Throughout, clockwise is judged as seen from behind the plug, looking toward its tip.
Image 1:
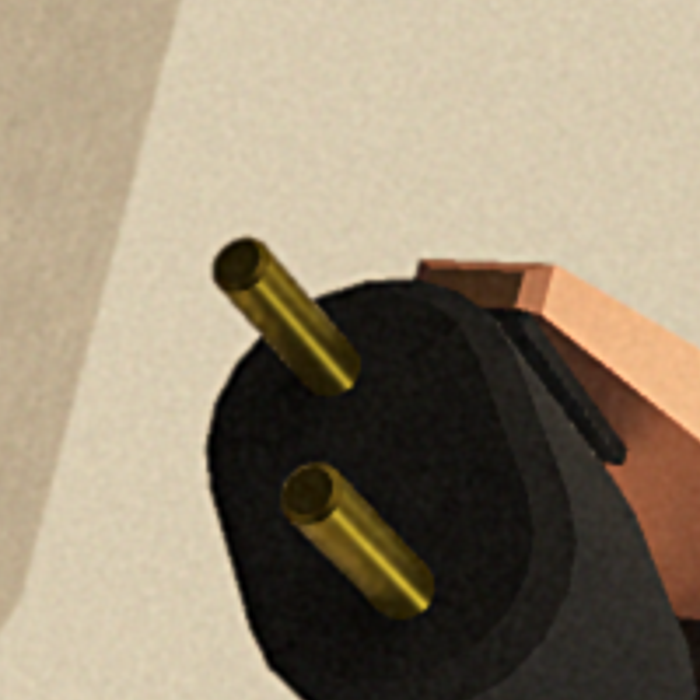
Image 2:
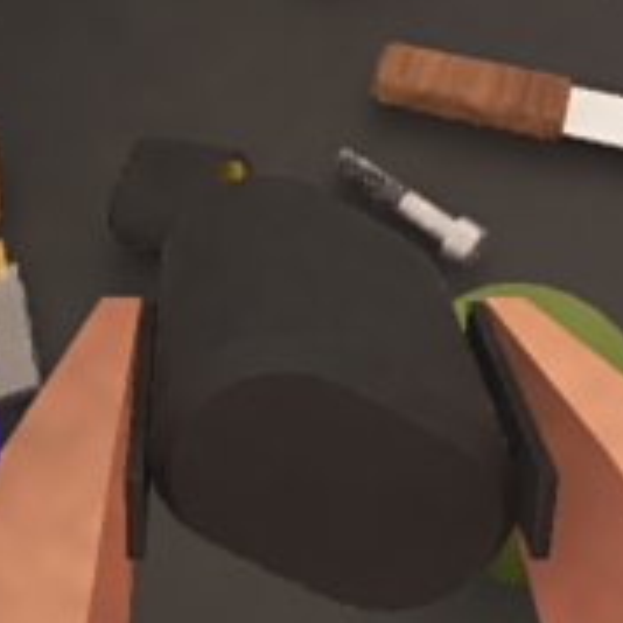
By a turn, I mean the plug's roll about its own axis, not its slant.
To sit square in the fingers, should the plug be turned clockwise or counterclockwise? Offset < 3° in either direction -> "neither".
Counterclockwise
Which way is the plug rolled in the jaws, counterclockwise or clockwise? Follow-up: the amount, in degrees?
Clockwise, 31°
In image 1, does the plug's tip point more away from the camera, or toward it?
Toward
